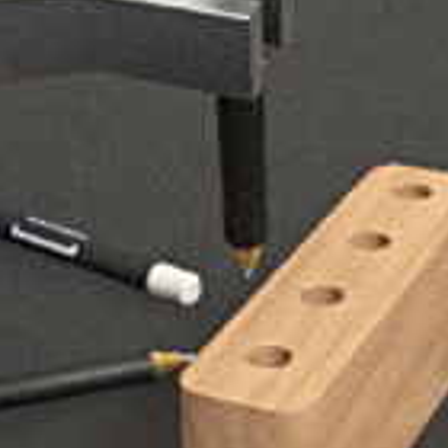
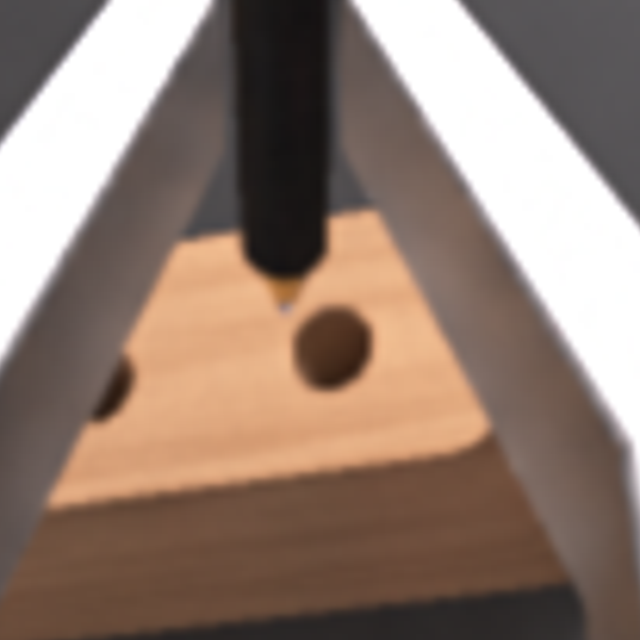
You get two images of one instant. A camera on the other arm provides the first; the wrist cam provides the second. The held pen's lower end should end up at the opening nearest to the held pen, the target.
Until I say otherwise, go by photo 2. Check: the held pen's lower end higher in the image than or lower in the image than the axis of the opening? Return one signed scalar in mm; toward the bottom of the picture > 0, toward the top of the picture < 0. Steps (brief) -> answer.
Bottom at (285, 311), opening at (331, 348)
Gap along the axis ≈ 15.5 mm
Pushed straight in, it lands at (346, 378)
Its miss has a component of 32.0 px toward the bottom of the picture
Scale that way ≈ 10.59 px/mm
Offset = 32.0 / 10.59 = 3.0 mm
Answer: +3.0
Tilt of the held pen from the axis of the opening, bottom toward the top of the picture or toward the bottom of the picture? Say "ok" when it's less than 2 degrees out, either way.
down
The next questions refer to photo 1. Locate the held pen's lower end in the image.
(248, 275)
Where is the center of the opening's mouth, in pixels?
(268, 355)
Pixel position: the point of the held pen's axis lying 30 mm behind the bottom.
(242, 144)
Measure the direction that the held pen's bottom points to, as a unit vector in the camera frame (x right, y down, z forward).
[0.06, 0.55, 0.83]
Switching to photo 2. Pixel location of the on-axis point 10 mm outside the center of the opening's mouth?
(292, 305)
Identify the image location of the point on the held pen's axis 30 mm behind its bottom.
(282, 90)
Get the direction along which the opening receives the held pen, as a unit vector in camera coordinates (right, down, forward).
[0.34, 0.55, 0.76]
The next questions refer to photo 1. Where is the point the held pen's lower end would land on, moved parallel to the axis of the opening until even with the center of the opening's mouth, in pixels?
(249, 355)
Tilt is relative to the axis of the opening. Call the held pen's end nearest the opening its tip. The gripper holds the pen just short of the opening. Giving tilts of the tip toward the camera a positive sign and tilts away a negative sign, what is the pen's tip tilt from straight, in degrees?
-21°
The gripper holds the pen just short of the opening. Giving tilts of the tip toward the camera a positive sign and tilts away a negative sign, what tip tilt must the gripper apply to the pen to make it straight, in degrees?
+21°
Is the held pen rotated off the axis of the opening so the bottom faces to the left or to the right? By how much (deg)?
right, 1 degree
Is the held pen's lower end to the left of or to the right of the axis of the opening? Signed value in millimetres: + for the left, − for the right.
+3.3
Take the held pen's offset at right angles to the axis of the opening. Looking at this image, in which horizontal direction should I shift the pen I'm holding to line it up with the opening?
To the right.
